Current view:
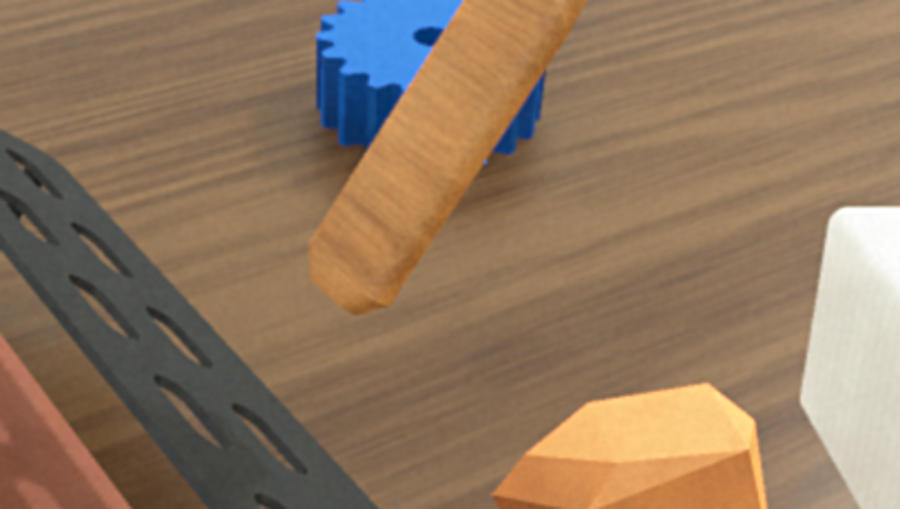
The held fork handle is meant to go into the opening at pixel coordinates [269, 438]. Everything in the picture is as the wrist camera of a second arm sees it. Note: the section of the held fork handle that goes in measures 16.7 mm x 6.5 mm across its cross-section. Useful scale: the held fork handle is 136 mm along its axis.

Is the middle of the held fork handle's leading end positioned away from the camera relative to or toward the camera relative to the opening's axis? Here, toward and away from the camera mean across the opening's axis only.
Toward
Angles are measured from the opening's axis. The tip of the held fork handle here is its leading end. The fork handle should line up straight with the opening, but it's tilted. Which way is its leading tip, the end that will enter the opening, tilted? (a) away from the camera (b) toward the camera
a
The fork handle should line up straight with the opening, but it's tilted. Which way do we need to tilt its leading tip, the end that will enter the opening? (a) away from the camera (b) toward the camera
b
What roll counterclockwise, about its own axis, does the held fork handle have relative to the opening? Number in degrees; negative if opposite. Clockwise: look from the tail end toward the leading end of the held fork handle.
5
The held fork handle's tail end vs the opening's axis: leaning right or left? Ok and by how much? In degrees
Left, 3 degrees
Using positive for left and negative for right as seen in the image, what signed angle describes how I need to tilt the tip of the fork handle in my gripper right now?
3°
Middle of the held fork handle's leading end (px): (333, 296)
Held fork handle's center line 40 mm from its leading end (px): (486, 61)
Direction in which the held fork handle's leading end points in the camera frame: [-0.54, 0.81, 0.22]
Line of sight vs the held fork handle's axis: 78 degrees
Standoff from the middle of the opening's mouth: 24.5 mm
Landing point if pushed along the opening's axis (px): (237, 427)
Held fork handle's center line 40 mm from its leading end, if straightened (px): (499, 70)
